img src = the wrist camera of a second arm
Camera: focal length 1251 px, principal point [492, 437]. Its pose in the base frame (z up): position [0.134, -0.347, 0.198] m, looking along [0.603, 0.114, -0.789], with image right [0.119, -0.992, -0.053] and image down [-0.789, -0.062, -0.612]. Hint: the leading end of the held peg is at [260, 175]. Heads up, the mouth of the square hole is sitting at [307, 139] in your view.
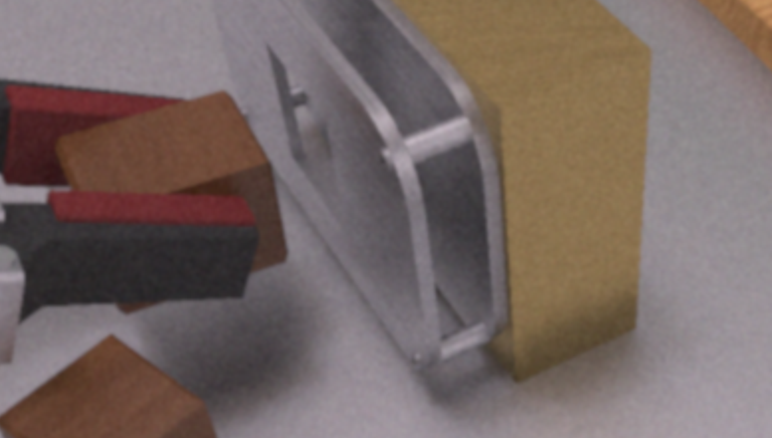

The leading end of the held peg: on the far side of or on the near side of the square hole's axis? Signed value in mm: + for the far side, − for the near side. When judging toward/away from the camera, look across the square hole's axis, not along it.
2

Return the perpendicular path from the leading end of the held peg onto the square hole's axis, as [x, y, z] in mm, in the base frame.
[0.1, 0.1, 4.0]

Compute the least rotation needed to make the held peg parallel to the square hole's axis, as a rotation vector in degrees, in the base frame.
[-2, -1, 3]

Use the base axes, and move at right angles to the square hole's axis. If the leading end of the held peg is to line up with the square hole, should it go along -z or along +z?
+z

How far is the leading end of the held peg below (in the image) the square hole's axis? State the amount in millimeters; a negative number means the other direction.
3

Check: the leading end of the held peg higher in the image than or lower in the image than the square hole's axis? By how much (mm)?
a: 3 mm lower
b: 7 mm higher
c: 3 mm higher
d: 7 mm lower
a

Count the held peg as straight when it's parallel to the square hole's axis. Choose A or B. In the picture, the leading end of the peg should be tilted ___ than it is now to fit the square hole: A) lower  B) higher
B

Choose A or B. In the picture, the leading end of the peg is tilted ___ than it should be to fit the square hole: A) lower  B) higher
A

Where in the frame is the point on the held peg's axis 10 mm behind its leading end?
[213, 189]

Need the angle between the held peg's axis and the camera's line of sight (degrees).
81 degrees

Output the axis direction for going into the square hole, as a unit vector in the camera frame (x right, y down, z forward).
[0.87, -0.41, 0.26]

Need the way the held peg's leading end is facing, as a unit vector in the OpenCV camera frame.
[0.90, -0.35, 0.26]

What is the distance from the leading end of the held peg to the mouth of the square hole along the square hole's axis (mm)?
11 mm

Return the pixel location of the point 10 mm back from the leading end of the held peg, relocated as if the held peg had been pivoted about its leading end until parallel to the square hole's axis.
[215, 192]

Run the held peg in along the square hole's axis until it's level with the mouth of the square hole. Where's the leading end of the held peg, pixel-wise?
[311, 155]

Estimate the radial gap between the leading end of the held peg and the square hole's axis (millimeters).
4 mm
